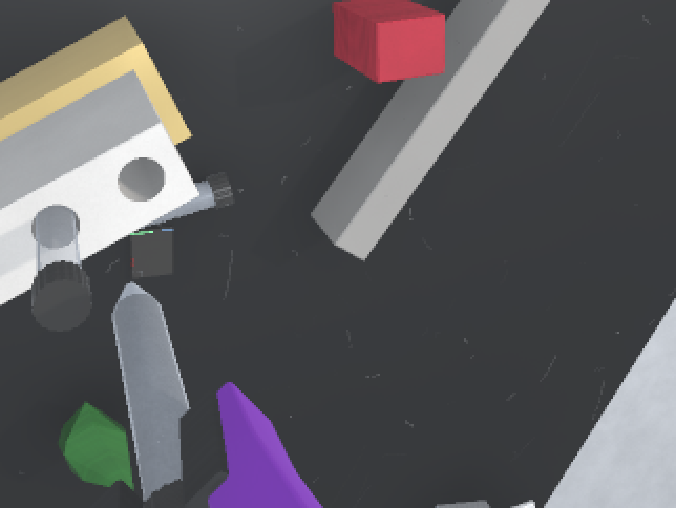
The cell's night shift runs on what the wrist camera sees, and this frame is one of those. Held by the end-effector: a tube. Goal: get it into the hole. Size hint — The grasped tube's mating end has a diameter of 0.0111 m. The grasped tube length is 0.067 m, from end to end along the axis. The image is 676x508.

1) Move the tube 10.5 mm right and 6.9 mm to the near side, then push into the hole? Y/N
Yes. It's already straight, so go ahead.

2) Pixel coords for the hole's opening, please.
[141, 179]

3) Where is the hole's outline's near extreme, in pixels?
[135, 158]

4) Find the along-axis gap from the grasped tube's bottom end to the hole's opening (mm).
37.3

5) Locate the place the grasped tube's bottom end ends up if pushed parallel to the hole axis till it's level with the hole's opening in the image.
[112, 212]

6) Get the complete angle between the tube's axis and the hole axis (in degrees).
2.0
